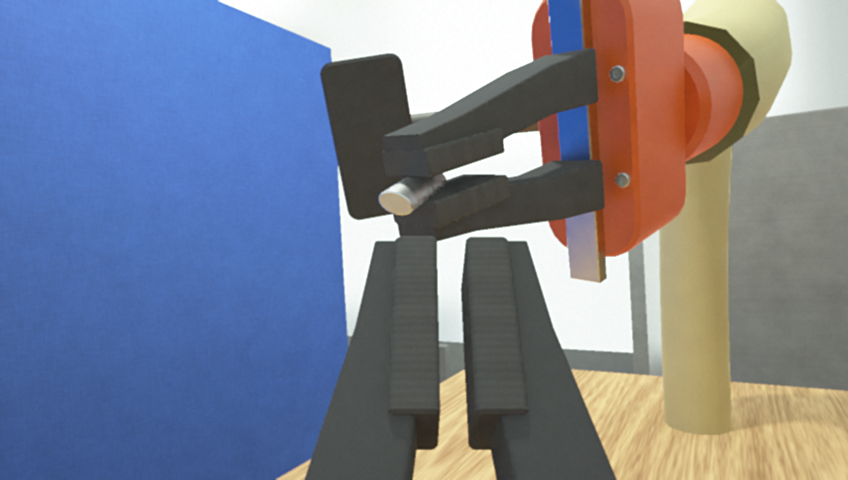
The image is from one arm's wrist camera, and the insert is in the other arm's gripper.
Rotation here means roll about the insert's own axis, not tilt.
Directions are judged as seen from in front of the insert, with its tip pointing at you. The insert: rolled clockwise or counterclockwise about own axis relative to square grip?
clockwise
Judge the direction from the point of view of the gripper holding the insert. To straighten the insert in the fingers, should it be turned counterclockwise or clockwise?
clockwise
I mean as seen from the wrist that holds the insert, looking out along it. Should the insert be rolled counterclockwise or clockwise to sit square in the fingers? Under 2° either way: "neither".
clockwise
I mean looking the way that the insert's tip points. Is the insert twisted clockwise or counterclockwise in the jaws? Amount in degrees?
24° counterclockwise
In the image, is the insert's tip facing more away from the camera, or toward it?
toward
